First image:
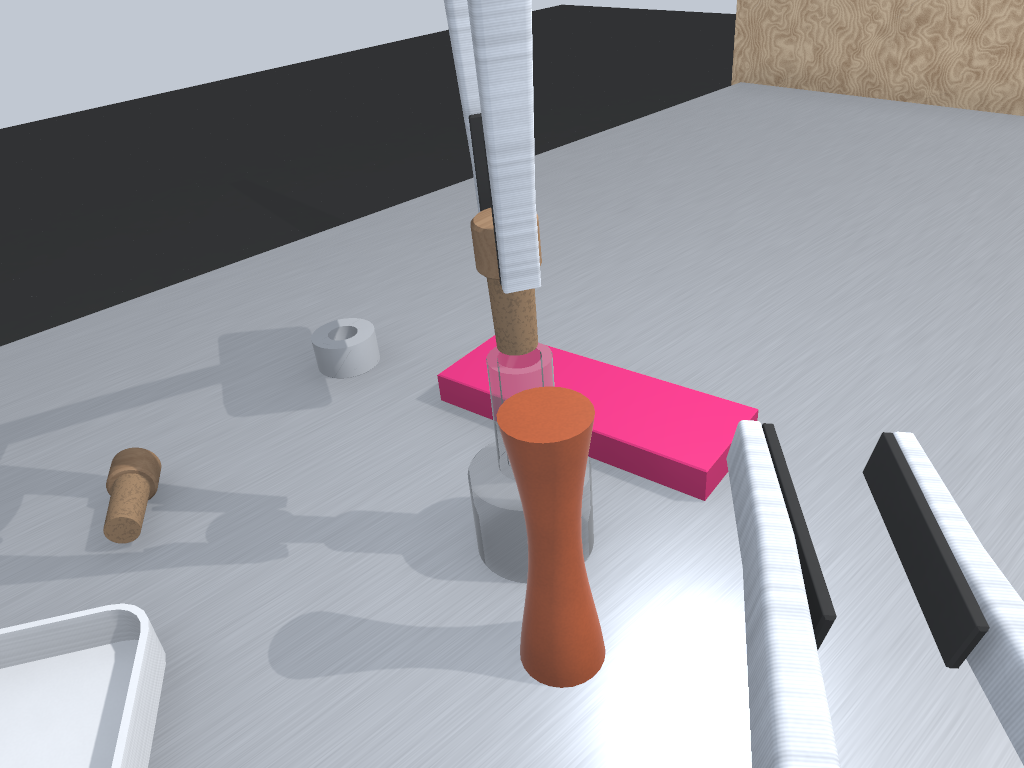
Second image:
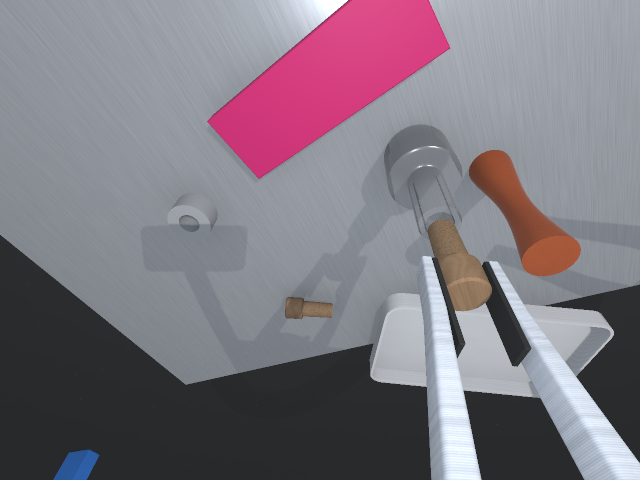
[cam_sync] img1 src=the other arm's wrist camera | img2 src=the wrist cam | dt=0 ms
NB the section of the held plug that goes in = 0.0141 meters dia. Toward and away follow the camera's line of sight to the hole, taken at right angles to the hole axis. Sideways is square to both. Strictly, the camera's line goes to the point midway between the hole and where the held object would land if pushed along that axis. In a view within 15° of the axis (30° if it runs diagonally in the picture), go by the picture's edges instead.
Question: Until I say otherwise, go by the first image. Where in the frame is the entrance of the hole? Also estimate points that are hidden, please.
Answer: (519, 356)

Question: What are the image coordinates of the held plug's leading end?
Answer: (517, 344)

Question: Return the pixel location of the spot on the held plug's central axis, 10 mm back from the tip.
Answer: (514, 317)

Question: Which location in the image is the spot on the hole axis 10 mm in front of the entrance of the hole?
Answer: (516, 329)

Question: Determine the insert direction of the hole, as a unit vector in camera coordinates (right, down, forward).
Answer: [0.08, 0.84, 0.54]

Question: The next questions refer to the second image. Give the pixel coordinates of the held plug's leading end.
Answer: (441, 230)

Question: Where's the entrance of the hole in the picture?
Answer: (439, 224)

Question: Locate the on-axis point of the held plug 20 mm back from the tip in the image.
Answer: (451, 257)

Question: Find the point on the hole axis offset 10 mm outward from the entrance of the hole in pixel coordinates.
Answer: (443, 236)

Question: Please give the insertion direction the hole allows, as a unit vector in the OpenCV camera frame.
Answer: [0.07, -0.61, 0.79]

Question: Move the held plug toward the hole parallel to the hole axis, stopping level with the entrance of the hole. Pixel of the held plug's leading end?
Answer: (439, 224)

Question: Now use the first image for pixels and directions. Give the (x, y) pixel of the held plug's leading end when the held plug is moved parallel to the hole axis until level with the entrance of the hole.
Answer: (518, 356)

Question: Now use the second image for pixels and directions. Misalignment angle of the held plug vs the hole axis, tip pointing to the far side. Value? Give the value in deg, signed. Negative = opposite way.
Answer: -2

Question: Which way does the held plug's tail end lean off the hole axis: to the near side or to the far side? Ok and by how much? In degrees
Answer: 2° to the far side

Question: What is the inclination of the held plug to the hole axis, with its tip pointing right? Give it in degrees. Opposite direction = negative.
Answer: -1
